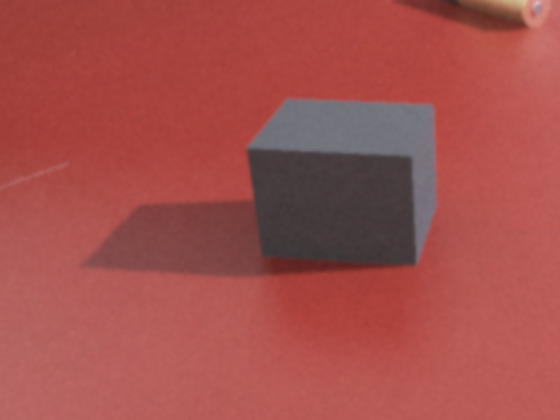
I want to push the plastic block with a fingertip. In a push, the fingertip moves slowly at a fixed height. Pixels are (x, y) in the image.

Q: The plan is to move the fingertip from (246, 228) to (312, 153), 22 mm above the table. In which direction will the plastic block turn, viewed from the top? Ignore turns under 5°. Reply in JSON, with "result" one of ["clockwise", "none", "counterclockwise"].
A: {"result": "clockwise"}
